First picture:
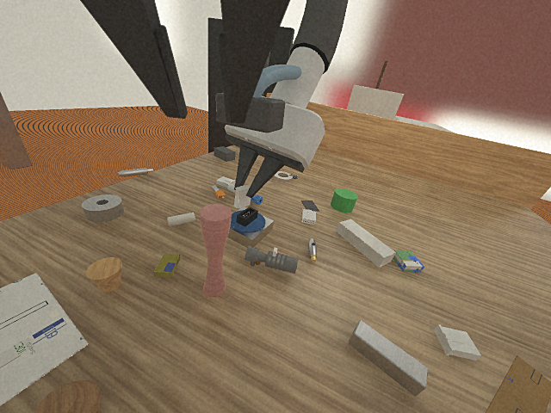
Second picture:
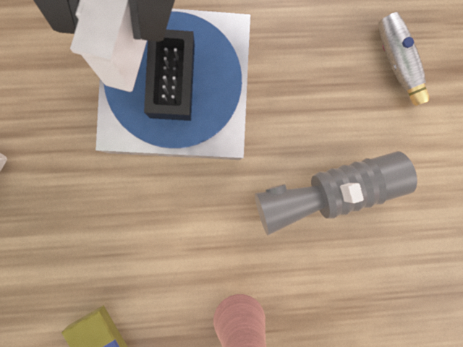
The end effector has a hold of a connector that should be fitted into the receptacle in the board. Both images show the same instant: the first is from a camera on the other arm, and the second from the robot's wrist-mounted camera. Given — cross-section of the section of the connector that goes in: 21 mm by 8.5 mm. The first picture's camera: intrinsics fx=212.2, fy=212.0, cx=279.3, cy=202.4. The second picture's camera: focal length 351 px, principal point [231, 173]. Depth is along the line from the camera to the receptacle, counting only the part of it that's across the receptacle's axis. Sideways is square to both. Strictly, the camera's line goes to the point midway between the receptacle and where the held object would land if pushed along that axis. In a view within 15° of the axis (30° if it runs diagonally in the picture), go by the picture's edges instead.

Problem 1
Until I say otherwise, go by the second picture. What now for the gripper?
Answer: Tilt the connector's rear end 3° left and 3° closer to the camera, pivoting on its lower end. Roll it 11° counterclockwise, as seen from its rear end. Move the connector 9 mm right and 8 mm closer to the camera. Then slide it straight in.

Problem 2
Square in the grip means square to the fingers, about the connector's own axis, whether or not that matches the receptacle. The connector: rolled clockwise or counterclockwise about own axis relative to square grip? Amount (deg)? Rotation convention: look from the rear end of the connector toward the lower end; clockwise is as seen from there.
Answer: Clockwise, 12°
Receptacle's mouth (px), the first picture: [247, 212]
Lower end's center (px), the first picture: [241, 205]
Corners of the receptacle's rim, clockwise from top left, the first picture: [239, 214], [249, 208], [255, 210], [245, 217]
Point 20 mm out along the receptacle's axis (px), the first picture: [249, 199]
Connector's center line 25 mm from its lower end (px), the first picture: [244, 188]
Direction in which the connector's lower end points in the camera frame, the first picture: [-0.22, 0.87, 0.45]
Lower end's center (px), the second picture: [127, 55]
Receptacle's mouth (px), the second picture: [168, 71]
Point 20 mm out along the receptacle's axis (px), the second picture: [160, 48]
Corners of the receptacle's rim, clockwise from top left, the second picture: [156, 36], [184, 38], [181, 106], [152, 104]
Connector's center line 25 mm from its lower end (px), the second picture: [105, 10]
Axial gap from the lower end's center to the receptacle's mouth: 4 mm
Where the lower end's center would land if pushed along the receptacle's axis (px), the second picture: [130, 60]
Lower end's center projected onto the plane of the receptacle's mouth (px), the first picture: [241, 208]
